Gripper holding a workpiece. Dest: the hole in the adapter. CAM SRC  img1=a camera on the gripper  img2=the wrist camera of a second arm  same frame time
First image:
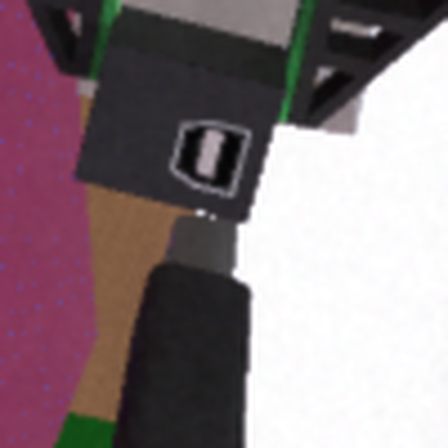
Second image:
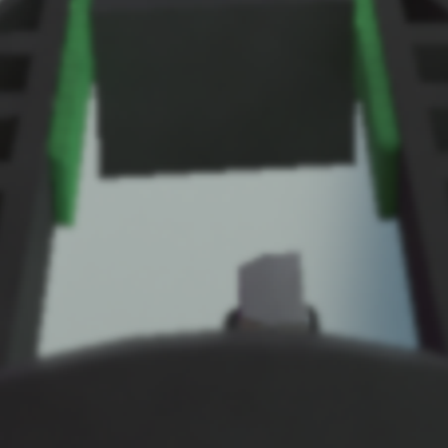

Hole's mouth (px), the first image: [209, 155]
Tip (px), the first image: [201, 241]
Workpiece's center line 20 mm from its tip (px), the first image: [186, 365]
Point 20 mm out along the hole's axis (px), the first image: [200, 221]
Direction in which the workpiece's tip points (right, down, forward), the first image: [0.09, -0.44, 0.90]
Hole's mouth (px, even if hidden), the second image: [265, 86]
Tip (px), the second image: [271, 288]
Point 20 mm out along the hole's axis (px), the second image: [268, 247]
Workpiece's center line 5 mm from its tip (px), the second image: [272, 317]
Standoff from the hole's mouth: 25.2 mm
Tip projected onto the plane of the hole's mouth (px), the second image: [268, 87]
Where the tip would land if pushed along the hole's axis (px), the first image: [211, 155]
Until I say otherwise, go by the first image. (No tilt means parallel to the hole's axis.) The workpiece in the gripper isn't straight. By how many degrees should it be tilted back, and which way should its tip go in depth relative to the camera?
12°, tip away from the camera
